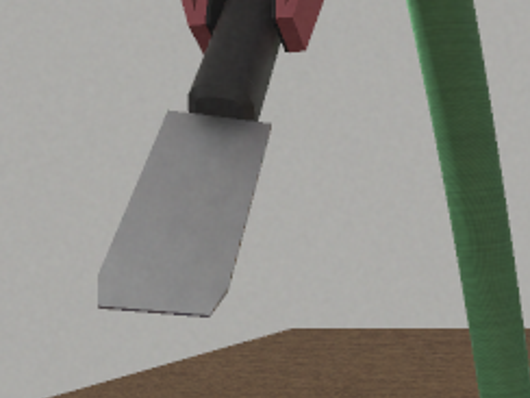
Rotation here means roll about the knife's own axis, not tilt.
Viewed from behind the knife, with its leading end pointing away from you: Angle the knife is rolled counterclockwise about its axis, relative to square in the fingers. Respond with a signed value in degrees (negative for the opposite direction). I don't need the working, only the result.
+14.4
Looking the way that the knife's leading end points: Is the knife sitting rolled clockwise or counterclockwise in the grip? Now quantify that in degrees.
14.4 degrees counterclockwise
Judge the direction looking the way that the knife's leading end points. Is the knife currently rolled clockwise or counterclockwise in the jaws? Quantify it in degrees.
14.4 degrees counterclockwise
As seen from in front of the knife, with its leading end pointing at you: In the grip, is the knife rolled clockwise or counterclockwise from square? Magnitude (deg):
14.4 degrees clockwise
